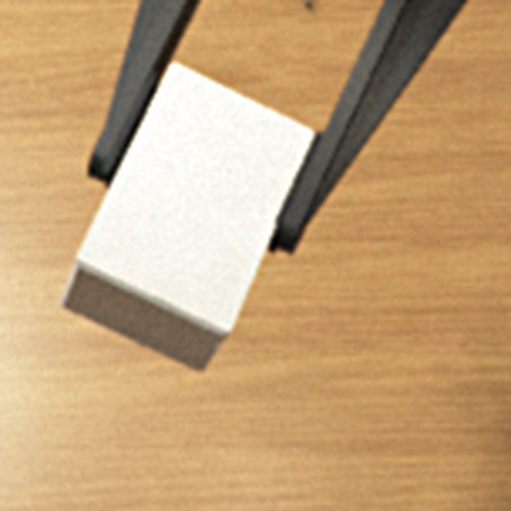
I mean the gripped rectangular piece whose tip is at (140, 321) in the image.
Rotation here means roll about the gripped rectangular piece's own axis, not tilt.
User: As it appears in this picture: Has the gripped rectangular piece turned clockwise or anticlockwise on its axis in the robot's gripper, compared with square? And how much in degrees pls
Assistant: clockwise, 14.0 deg

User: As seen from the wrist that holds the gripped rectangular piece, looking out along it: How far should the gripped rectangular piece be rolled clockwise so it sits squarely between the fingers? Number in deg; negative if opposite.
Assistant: 14.0

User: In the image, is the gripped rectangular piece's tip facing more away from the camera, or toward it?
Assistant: toward

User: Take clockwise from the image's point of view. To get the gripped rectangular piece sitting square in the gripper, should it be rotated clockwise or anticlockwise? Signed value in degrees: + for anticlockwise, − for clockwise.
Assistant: 14.0
